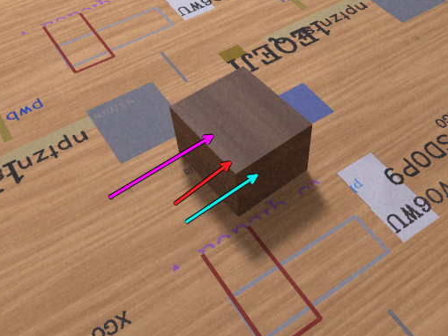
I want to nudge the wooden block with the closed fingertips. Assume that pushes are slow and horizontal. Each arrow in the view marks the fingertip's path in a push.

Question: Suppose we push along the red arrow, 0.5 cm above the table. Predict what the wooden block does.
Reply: It slides along with almost no turn.
